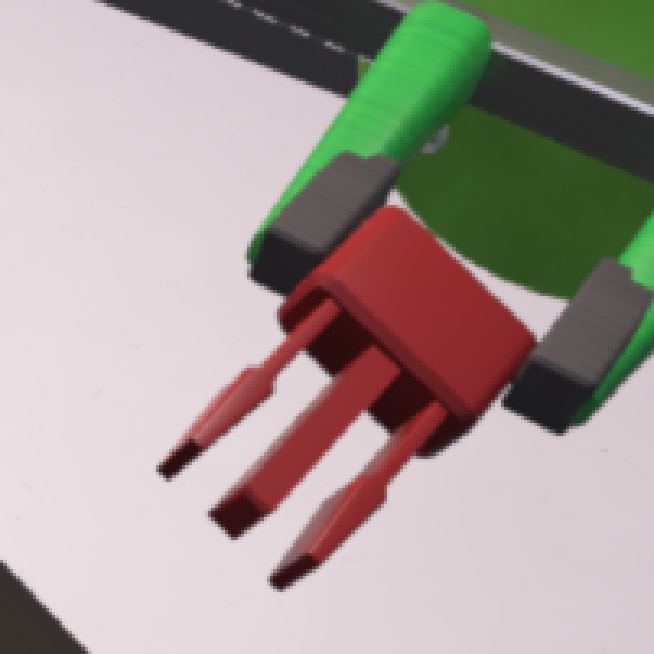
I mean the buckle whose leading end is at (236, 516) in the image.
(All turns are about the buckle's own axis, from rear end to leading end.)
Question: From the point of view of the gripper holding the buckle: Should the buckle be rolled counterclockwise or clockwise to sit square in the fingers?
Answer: Clockwise

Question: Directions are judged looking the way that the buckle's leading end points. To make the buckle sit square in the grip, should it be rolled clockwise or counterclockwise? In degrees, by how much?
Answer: Clockwise, 20 deg
